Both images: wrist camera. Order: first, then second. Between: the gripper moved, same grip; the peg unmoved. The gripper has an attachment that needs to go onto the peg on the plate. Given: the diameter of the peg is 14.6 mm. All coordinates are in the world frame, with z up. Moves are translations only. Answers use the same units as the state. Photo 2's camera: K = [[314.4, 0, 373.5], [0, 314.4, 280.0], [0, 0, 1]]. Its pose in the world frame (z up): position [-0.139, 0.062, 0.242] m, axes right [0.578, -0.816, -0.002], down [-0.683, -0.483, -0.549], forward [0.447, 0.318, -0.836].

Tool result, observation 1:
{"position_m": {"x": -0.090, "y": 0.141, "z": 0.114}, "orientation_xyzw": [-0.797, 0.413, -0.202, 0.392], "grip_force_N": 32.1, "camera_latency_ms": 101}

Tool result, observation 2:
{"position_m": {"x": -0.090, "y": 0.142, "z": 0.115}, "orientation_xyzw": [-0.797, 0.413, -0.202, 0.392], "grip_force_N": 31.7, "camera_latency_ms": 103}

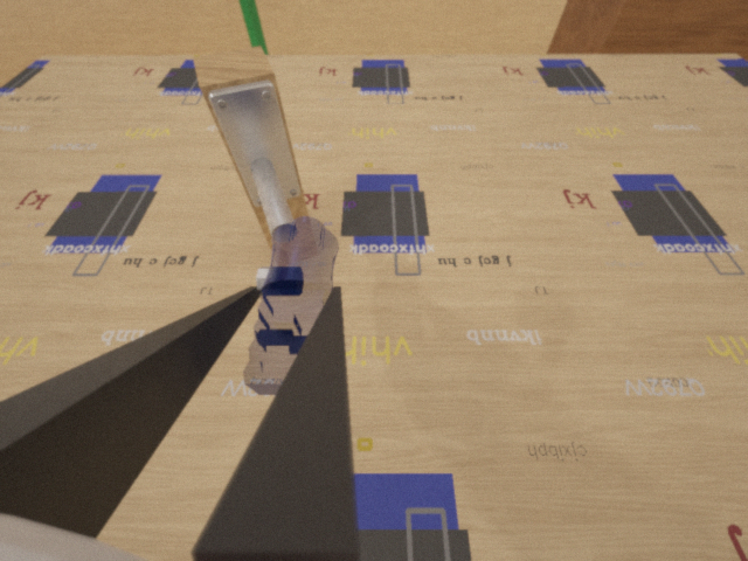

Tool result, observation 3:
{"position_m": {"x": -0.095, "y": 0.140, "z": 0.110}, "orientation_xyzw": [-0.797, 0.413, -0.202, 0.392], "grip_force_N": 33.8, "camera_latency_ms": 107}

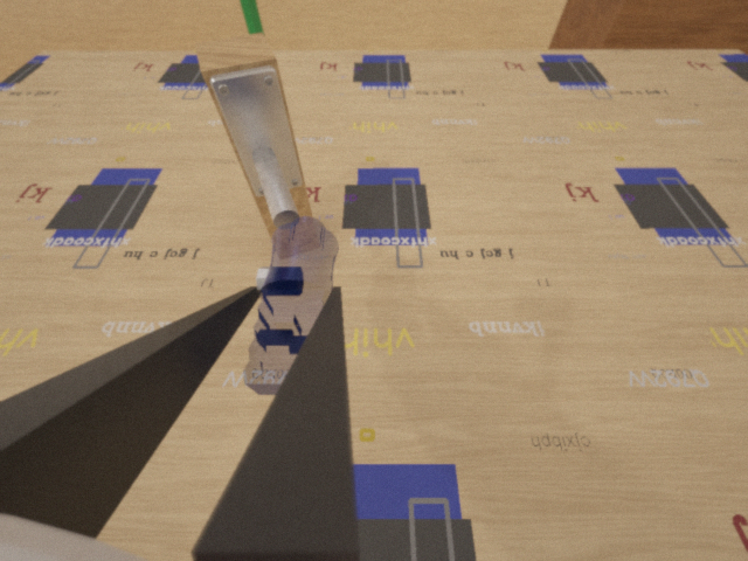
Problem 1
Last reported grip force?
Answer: 33.8 N
